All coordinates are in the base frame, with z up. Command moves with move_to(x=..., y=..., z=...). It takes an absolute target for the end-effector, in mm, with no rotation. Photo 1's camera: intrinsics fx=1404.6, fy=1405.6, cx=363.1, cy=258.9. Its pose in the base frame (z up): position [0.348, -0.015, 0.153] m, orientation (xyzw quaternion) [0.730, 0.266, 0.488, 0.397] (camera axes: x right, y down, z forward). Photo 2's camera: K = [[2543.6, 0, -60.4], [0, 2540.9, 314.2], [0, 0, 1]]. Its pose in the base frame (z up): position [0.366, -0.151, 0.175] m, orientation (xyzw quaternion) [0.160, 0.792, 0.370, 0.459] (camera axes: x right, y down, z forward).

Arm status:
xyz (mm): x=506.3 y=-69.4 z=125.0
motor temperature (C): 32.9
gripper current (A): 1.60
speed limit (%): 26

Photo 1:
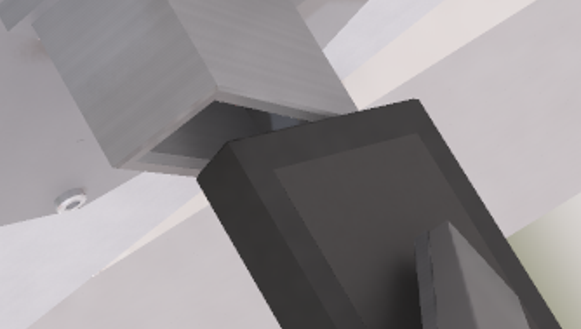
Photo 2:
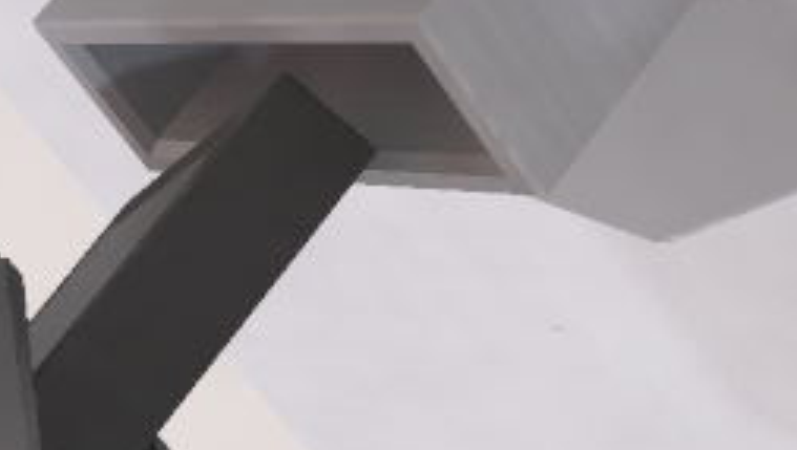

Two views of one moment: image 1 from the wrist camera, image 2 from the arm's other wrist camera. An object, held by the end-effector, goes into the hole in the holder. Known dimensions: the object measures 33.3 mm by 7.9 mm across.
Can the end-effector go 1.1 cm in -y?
move_to(x=506.3, y=-80.4, z=125.0)

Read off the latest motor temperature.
32.9 C

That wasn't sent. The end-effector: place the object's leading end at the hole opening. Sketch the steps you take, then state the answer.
Now at x=506.3 y=-69.4 z=125.0
Move by x=-5.4 y=-5.3 z=-1.7
x: 506.3 - 5.4 = 500.9
y: -69.4 - 5.3 = -74.7
z: 125.0 - 1.7 = 123.3
Answer: move_to(x=500.9, y=-74.7, z=123.3)
